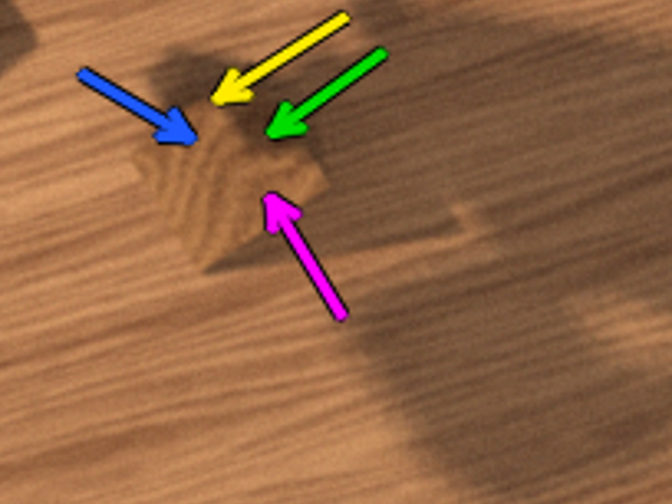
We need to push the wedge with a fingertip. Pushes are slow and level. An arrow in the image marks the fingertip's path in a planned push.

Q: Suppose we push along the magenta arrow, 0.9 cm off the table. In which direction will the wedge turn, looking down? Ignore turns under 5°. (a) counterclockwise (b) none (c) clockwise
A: b
